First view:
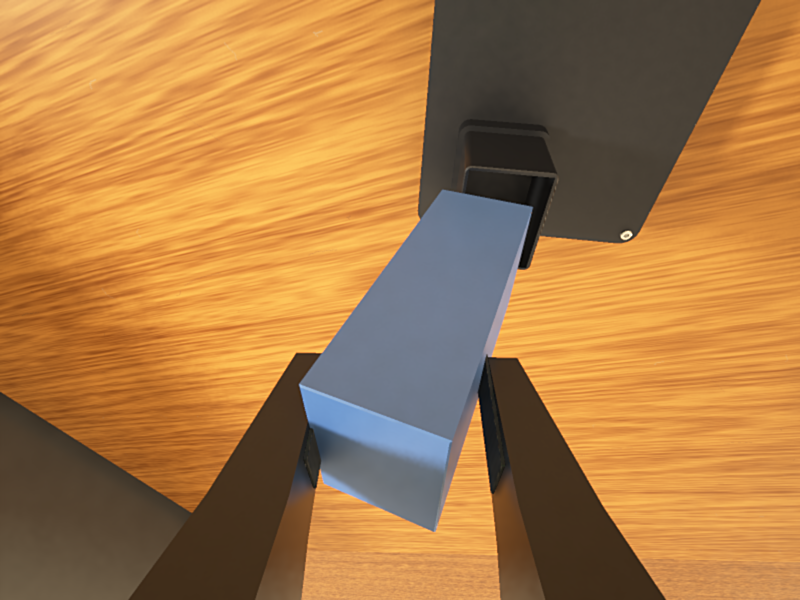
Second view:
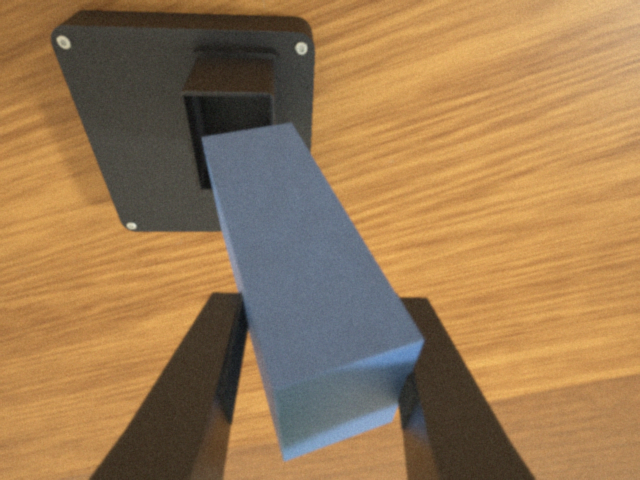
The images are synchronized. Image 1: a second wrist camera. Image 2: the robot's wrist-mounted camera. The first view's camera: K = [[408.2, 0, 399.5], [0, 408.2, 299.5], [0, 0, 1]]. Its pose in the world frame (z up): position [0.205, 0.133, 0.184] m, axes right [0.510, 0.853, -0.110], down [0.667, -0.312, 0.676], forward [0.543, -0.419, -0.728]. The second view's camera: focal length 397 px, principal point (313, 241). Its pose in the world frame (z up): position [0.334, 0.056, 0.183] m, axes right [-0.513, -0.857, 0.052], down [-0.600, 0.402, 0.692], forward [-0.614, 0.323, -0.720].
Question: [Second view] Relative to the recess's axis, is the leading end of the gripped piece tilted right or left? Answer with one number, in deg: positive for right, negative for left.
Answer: -16
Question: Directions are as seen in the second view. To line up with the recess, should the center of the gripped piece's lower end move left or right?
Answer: left
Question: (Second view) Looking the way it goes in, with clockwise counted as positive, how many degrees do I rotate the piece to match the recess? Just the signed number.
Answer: +2
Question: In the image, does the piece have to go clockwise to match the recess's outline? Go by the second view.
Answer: Yes.
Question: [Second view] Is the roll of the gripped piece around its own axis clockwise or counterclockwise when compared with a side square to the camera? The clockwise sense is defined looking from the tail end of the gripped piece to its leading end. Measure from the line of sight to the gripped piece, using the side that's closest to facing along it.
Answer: clockwise
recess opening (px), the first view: (499, 223)
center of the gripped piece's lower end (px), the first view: (477, 249)
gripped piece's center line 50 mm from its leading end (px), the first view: (424, 361)
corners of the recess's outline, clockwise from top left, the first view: (469, 170), (555, 177), (526, 268), (453, 261)
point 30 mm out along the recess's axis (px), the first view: (506, 277)
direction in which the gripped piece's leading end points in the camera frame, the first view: [0.38, -0.61, 0.70]
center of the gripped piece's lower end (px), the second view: (253, 179)
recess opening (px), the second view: (232, 147)
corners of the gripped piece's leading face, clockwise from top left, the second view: (201, 136), (291, 122), (294, 212), (221, 228)
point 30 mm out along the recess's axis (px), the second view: (222, 199)
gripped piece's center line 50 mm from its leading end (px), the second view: (301, 299)
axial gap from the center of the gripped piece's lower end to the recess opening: 18.2 mm
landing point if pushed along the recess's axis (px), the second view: (256, 149)
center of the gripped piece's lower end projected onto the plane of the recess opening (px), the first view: (476, 218)
